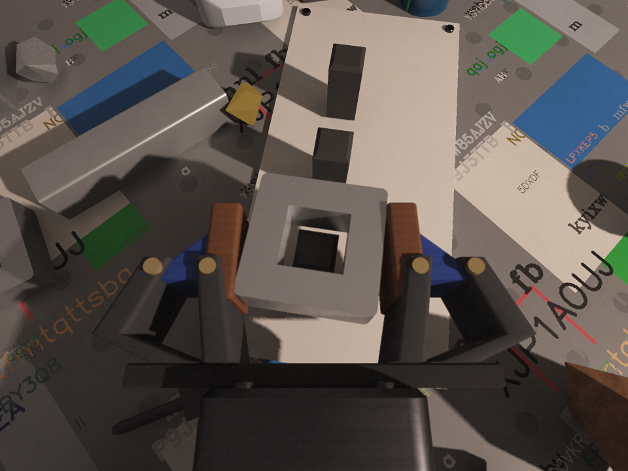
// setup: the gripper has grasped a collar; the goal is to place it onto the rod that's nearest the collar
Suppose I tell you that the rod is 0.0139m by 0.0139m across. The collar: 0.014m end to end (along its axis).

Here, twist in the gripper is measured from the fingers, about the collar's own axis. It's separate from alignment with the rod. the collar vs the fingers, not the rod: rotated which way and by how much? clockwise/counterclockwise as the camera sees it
clockwise, 9°

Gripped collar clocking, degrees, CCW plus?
-9°

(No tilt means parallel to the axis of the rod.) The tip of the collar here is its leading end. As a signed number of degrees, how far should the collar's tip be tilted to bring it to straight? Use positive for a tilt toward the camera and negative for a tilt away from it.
-4°

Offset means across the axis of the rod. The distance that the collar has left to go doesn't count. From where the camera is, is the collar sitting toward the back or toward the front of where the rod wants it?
front

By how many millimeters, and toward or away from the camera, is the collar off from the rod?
2.2 mm toward the camera.
